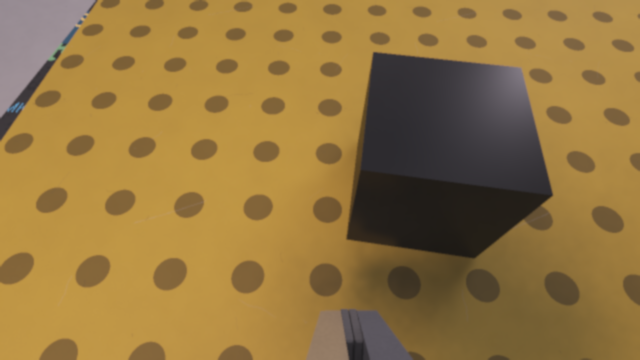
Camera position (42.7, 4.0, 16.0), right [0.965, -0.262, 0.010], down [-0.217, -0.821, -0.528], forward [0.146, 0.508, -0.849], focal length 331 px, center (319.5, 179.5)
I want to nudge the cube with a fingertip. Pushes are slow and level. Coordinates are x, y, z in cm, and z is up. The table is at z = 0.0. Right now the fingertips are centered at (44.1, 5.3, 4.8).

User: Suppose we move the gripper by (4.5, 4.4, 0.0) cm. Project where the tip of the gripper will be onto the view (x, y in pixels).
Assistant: (419, 179)

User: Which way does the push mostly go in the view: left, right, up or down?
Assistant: up

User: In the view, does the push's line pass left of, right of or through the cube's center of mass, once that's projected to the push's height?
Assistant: Through it

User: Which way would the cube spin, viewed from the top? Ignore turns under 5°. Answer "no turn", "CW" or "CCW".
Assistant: no turn

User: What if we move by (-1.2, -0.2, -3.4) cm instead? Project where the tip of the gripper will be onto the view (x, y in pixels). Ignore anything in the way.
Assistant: (314, 353)

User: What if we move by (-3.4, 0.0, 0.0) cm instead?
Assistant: (239, 357)
